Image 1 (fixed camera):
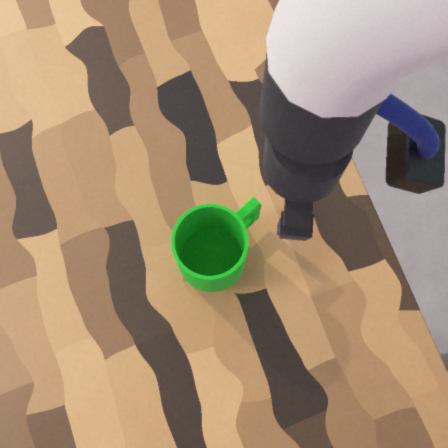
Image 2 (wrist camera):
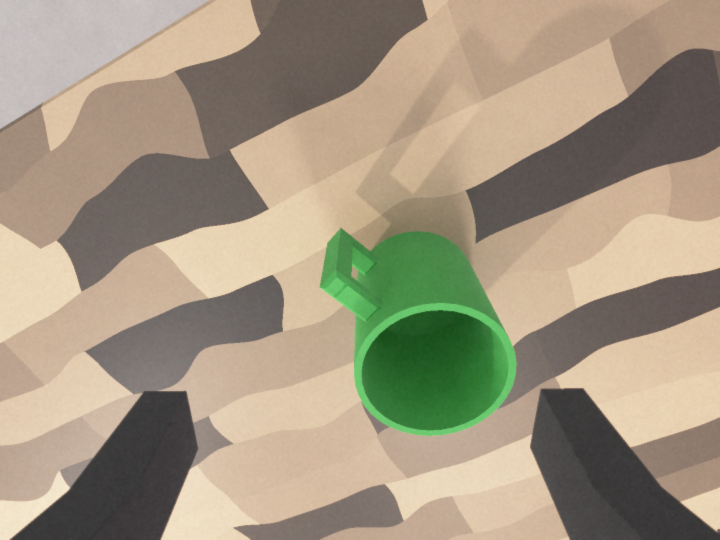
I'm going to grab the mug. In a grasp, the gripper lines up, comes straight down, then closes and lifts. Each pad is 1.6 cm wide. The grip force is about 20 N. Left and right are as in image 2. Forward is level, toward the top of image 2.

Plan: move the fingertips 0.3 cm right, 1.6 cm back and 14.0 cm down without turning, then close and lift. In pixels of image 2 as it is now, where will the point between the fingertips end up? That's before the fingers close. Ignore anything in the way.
(367, 245)

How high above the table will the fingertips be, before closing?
5.3 cm

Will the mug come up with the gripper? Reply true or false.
false

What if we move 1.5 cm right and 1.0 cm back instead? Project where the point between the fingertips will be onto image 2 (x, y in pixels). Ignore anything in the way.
(433, 456)

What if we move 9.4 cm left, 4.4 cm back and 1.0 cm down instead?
(14, 519)

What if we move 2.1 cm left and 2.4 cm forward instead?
(250, 323)
